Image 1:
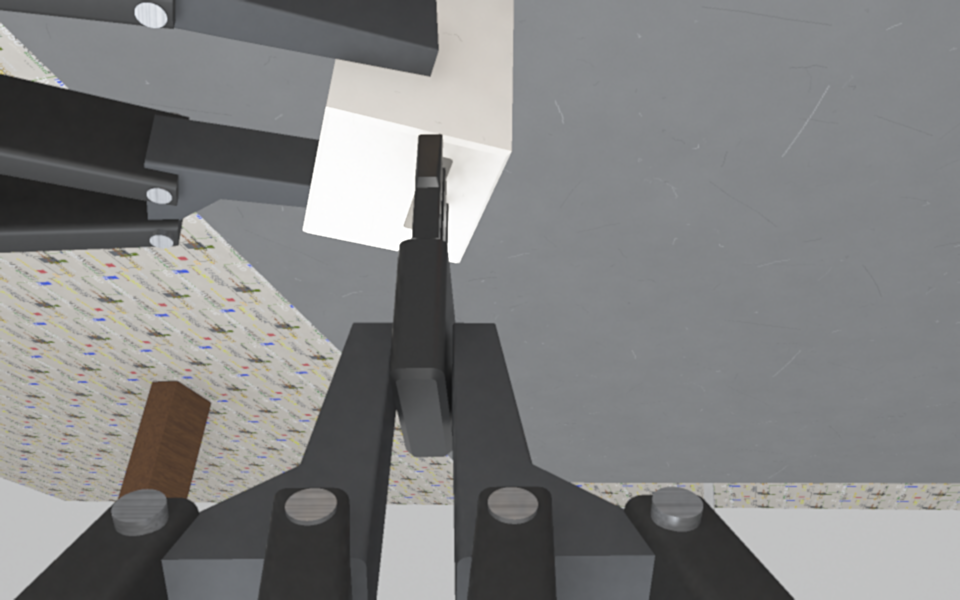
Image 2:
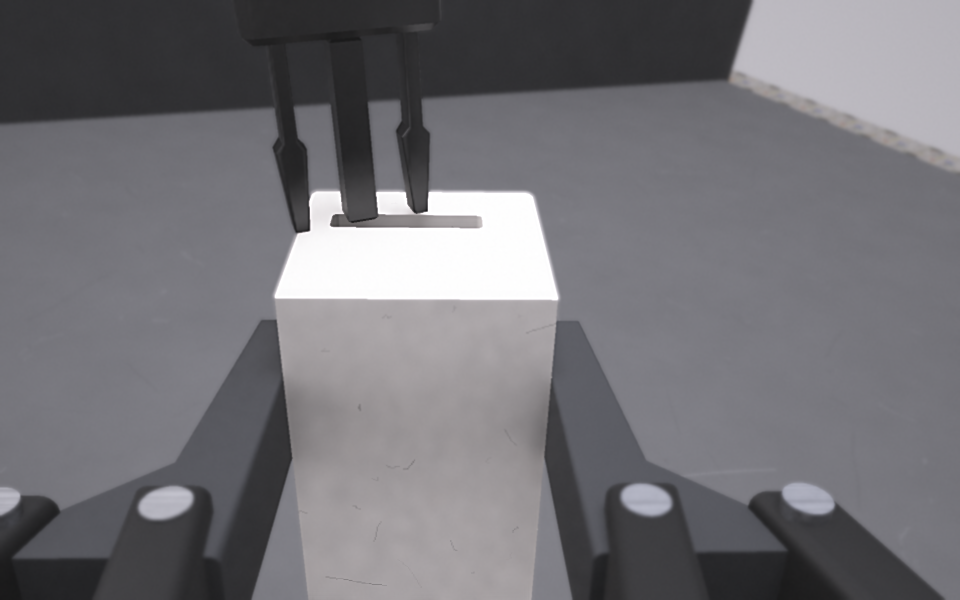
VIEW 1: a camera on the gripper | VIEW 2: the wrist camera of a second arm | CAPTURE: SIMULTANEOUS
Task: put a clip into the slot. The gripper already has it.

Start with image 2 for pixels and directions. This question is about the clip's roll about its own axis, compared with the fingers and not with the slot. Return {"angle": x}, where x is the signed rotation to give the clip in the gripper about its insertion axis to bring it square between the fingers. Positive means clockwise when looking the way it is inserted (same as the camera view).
{"angle": 4}
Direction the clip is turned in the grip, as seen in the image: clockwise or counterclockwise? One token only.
counterclockwise
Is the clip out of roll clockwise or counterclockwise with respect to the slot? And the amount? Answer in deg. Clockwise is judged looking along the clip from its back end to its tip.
Counterclockwise, 19 degrees
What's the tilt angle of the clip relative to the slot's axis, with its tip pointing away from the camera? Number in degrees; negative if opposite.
-1
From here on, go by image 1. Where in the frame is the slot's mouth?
[426, 195]
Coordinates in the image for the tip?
[434, 174]
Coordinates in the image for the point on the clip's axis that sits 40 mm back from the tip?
[425, 374]
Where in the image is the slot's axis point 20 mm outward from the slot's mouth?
[418, 287]
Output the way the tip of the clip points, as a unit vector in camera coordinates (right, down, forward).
[0.00, -0.80, 0.60]
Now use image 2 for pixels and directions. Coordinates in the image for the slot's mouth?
[407, 221]
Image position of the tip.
[360, 217]
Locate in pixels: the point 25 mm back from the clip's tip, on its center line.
[341, 25]
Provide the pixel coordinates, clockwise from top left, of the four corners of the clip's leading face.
[290, 222], [420, 201], [429, 211], [295, 233]
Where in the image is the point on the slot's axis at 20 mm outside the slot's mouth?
[404, 74]
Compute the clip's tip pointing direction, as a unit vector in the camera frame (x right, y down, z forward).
[0.02, 0.88, 0.48]
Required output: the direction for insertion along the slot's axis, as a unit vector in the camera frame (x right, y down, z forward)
[-0.03, 0.87, 0.50]
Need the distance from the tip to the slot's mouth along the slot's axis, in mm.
0.6 mm
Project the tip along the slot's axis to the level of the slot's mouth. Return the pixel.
[360, 221]
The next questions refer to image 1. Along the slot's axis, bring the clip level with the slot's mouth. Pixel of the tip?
[434, 171]
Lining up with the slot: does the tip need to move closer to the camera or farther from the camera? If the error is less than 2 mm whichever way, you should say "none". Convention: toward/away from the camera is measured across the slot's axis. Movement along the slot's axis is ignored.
Farther
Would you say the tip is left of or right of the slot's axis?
Right
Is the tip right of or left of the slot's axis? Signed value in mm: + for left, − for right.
-1.0
